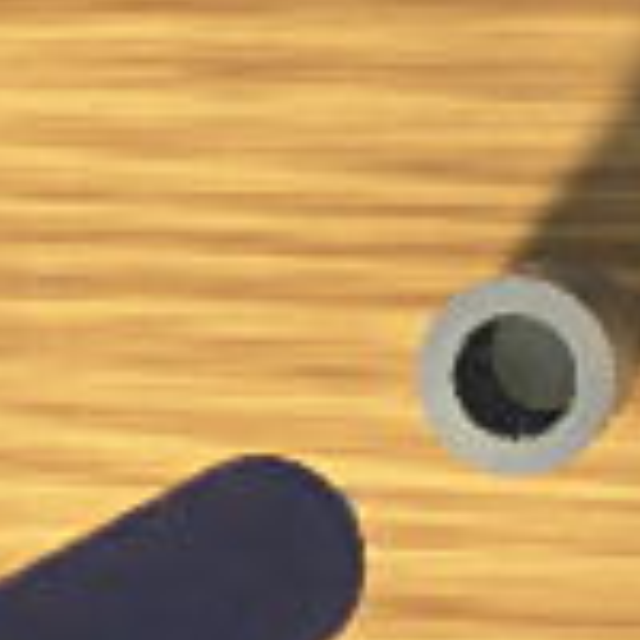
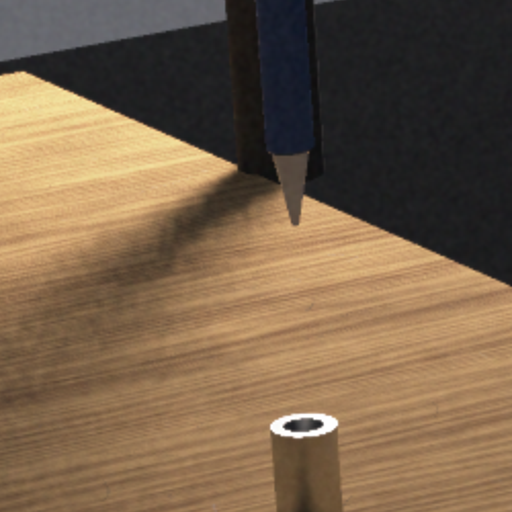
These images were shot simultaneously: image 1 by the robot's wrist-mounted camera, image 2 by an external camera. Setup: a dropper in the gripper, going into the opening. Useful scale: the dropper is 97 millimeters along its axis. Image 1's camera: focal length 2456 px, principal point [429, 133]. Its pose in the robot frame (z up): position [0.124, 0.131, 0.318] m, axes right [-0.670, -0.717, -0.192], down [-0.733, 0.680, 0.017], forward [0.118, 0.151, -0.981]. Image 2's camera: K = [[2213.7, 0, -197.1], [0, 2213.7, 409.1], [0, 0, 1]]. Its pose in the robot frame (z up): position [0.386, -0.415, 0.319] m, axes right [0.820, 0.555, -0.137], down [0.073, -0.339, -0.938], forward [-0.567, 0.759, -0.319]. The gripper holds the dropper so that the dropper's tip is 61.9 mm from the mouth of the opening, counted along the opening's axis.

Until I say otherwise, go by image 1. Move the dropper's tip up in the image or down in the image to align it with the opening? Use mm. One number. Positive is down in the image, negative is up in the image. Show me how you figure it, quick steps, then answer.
Tip at [344, 500], opening at [514, 377]
Gap along the axis ≈ 61.9 mm
Pushed straight in, it lands at [486, 398]
Its miss has a component of 22.0 px down in the image
Scale that way ≈ 10.11 px/mm
Offset = 22.0 / 10.11 = 2.2 mm
So: -2.2
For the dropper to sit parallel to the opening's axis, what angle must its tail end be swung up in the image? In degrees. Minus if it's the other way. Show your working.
Tip at [344, 500]
30 mm back along its center line: [236, 579]
If it were straight, that would be at [236, 579]
The difference has a component of 0.0 px down in the image
At about 16.04 px/mm, that's 0.0 / 16.04 = 0.0 mm
Its tail end leans asin(0.0 / 30) = 0° that way
So: 0
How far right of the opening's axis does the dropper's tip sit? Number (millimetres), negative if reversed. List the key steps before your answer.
Tip at [344, 500], opening at [514, 377]
Gap along the axis ≈ 61.9 mm
Pushed straight in, it lands at [486, 398]
Its miss has a component of 28.4 px left
Scale that way ≈ 10.0 px/mm
Offset = 28.4 / 10.0 = 2.8 mm
So: -2.8
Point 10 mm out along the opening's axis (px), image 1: [497, 389]
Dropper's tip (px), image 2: [295, 225]
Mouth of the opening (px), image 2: [303, 425]
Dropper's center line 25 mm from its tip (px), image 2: [289, 142]
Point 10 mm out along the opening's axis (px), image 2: [301, 394]
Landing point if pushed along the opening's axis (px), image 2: [309, 421]
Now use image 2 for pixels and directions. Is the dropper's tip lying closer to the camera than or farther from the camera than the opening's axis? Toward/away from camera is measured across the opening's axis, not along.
Farther
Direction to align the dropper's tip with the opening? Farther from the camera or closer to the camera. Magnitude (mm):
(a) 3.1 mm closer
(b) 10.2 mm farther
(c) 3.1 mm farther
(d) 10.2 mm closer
a
